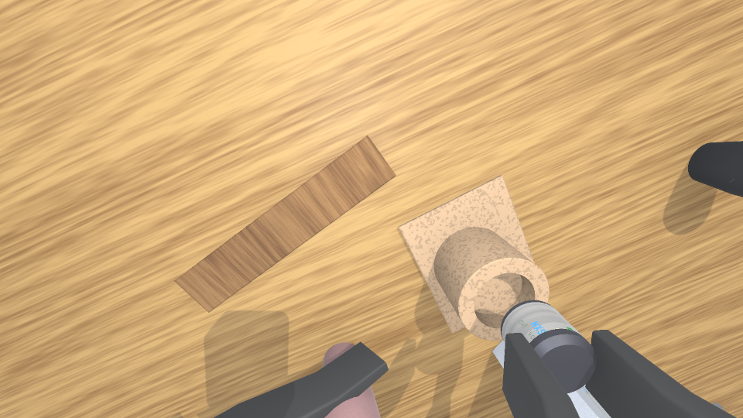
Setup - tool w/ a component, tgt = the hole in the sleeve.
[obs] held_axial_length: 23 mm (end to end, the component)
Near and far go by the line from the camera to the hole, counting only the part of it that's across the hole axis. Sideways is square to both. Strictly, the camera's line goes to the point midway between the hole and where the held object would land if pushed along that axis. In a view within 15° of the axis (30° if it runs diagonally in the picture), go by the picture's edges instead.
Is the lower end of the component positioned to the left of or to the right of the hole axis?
right
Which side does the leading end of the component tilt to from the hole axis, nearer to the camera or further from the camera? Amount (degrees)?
further, 6 degrees
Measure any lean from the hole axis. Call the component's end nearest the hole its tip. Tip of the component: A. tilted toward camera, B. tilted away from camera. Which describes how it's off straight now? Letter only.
B
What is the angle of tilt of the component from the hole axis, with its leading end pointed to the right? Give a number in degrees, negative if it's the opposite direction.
2
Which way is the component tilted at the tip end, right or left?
Right
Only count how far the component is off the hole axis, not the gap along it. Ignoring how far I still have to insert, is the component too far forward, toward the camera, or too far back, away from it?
It's too far back.
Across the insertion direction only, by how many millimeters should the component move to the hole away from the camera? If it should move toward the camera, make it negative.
-1 mm
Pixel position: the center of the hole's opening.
(504, 301)
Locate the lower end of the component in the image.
(527, 323)
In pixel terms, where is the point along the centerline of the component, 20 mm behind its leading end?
(558, 362)
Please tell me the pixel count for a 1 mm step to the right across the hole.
2.5
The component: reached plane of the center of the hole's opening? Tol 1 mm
no
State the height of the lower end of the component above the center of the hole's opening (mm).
14 mm
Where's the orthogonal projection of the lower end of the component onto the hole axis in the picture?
(523, 323)
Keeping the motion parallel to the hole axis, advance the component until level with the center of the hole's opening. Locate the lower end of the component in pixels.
(507, 301)
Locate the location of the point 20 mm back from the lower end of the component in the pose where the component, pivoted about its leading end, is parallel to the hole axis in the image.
(564, 365)
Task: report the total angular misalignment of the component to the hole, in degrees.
6 degrees
